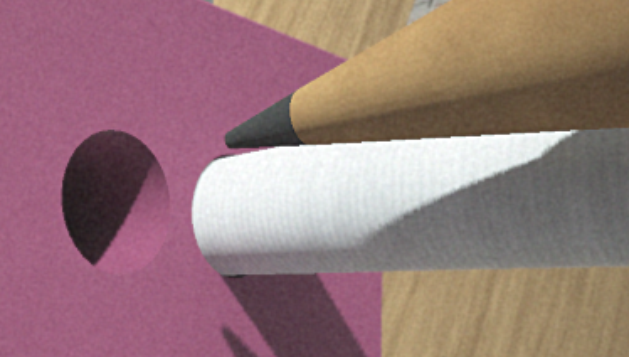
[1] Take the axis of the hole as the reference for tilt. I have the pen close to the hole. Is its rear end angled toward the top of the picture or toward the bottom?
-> Top
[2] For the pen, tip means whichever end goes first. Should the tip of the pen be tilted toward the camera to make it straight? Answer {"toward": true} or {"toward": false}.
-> {"toward": false}
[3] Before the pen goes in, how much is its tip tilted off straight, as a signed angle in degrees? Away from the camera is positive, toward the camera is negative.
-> -2°
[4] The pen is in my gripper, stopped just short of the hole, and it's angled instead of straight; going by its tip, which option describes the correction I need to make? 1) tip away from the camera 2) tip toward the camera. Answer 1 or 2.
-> 1
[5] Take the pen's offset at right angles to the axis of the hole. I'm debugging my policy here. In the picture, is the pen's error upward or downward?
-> Upward
